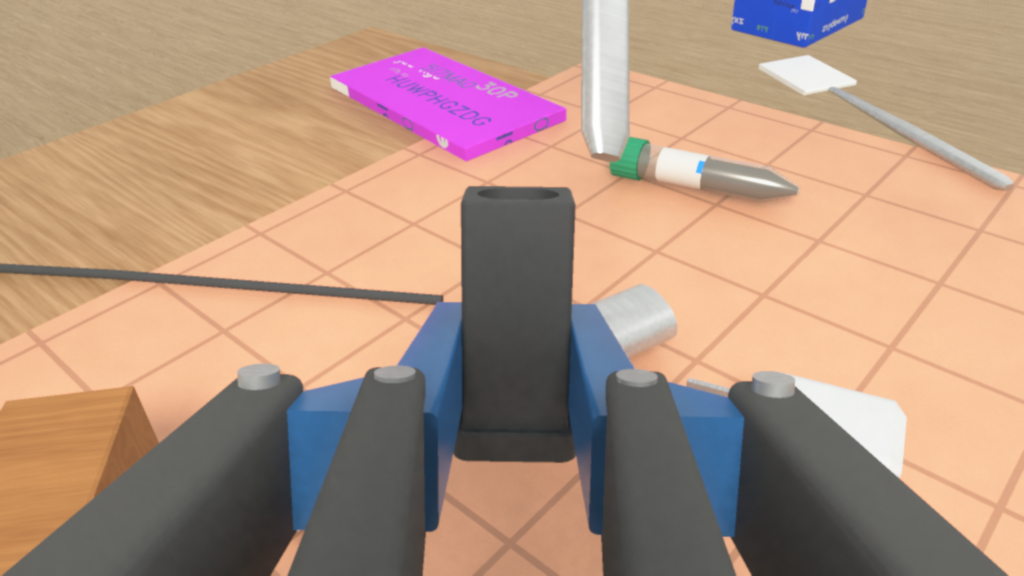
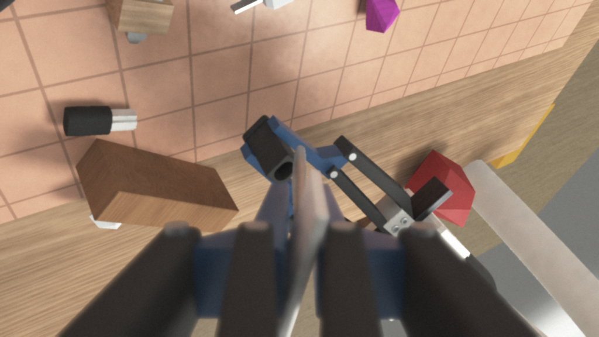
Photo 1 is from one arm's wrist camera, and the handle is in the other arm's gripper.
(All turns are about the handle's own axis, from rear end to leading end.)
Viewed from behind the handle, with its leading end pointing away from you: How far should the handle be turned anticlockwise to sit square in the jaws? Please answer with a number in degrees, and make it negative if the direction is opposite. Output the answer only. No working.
+17
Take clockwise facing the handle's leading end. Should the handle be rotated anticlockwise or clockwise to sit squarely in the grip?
Clockwise
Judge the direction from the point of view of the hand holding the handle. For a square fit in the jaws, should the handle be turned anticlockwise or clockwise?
Anticlockwise
